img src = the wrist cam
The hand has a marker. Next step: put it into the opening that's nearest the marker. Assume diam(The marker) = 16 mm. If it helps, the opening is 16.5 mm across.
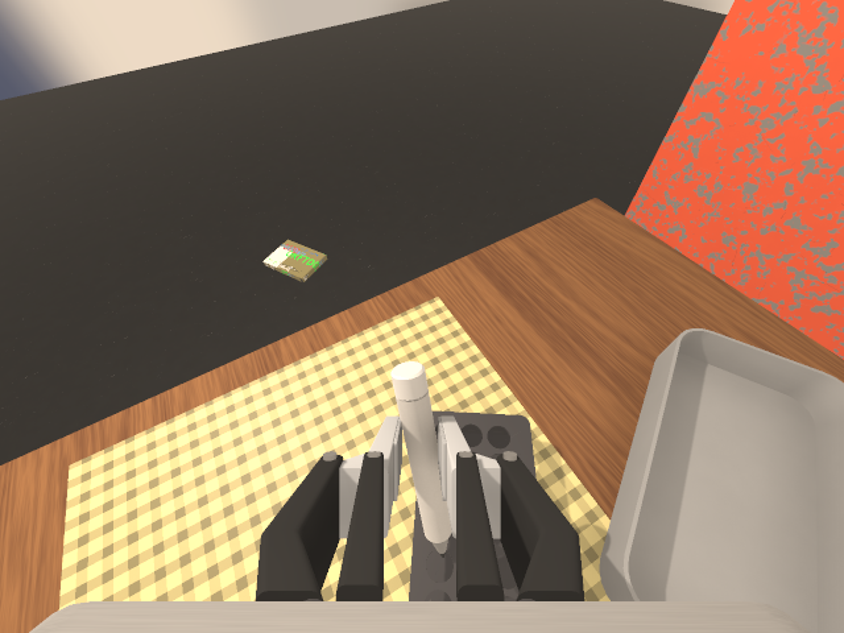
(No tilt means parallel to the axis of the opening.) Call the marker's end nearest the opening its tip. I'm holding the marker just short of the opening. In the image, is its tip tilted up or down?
Down

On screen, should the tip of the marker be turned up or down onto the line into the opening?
up

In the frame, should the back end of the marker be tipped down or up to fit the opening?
down

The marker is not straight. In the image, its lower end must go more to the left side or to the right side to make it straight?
left

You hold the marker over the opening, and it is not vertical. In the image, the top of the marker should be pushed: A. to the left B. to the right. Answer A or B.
B

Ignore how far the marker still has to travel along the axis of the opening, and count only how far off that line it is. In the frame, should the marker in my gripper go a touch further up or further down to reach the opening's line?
down

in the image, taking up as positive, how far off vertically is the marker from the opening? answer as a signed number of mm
+4.3 mm

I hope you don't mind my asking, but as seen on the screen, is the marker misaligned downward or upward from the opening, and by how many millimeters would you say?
Upward, 4.3 mm

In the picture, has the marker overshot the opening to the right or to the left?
It has overshot to the right.

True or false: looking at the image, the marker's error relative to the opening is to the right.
True

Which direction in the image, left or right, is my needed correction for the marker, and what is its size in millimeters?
Left, 2.2 mm
